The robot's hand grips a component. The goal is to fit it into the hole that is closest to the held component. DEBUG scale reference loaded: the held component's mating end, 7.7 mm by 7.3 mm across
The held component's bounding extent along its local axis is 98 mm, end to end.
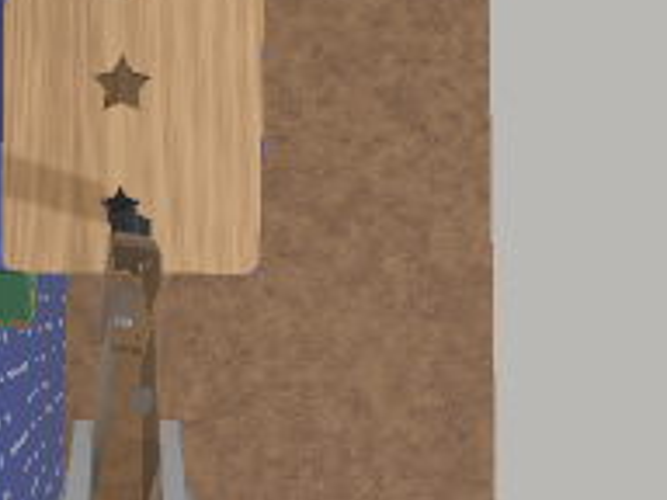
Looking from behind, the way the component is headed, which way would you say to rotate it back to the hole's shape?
Counterclockwise.
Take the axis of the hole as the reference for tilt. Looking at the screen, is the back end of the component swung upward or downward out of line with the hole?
downward
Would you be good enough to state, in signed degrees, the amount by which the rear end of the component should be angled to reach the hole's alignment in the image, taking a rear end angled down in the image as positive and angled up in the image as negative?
-15°
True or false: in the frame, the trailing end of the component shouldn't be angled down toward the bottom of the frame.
True
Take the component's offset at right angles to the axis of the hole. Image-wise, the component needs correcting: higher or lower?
Higher
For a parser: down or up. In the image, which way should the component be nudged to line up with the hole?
up
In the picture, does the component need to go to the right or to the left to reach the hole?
It needs to go to the left.
